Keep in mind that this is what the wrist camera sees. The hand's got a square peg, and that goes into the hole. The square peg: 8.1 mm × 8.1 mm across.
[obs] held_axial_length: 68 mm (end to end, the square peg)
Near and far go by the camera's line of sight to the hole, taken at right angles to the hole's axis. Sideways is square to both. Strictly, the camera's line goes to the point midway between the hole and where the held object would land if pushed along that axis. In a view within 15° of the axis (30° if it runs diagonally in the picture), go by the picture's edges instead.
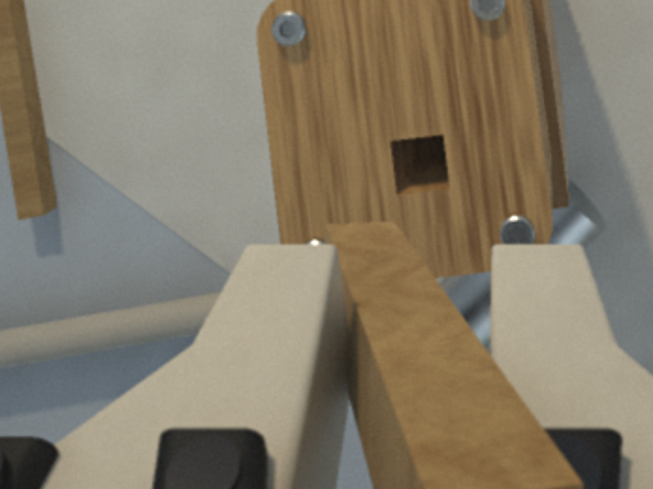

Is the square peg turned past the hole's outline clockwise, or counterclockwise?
clockwise

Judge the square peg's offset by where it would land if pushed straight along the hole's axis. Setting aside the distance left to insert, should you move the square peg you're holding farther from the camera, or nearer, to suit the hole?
Nearer

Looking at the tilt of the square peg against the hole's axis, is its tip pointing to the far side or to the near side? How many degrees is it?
far side, 14.6°

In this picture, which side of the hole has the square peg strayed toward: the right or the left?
It has strayed toward the left.

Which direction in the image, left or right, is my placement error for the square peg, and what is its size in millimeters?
Left, 1.6 mm

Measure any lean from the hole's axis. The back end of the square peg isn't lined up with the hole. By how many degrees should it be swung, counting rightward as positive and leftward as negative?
-12.2°

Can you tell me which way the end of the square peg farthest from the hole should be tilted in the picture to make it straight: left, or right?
Left

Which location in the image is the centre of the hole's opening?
[420, 164]

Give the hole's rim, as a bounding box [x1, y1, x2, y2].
[390, 134, 450, 195]

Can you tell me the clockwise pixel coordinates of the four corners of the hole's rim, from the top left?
[390, 141], [443, 134], [450, 188], [396, 195]

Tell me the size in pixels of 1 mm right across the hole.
6.5

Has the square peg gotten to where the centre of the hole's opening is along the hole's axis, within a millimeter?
no

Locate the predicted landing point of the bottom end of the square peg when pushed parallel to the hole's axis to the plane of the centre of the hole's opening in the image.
[402, 175]
